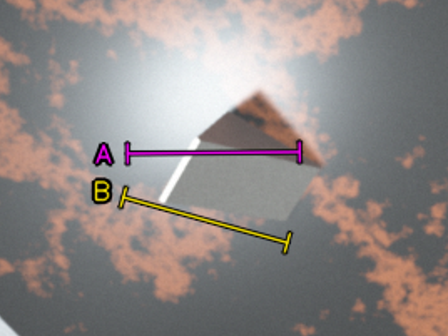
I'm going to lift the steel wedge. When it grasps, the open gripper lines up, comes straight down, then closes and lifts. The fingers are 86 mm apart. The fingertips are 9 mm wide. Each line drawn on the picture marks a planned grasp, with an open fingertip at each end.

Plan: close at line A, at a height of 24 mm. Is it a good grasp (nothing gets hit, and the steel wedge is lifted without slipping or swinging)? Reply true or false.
false
